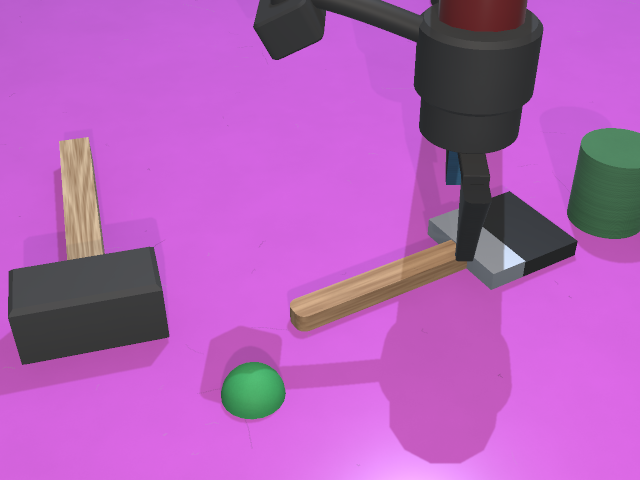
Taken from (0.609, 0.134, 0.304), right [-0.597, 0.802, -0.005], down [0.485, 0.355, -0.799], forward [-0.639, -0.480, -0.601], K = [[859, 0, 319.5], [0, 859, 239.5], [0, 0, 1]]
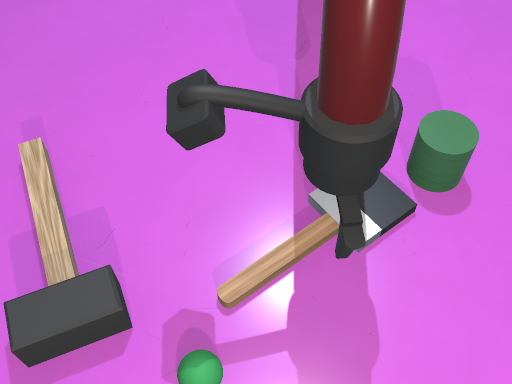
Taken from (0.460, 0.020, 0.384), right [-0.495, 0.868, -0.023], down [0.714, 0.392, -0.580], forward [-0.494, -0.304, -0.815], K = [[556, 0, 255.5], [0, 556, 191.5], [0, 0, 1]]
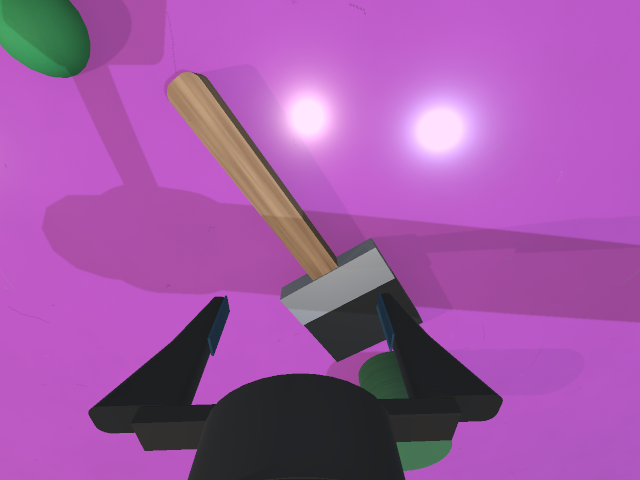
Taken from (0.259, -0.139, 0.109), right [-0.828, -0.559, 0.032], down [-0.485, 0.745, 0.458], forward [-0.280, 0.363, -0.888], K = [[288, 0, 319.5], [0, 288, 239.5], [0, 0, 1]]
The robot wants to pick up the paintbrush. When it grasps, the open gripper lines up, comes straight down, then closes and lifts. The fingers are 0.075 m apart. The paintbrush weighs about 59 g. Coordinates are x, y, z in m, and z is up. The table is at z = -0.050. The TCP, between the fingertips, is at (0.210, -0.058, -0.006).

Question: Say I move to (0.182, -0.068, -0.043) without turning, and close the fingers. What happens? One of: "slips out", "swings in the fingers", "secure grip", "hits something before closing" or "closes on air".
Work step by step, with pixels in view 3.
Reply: Open fingertips: (291, 273) and (409, 271)
Their height above the table: 0.007 m
Way in: clear.
The fingers overlap it by 0.006 m from their tips.
Width at the pads: 0.057 m
Once gripped, the pads press on it about 30° from head-on.
Weight: about 59 g
Center of mass: (326, 270), 0.012 m horizontally from the middle of where it's gripped
The pads can hold that.
Answer: secure grip
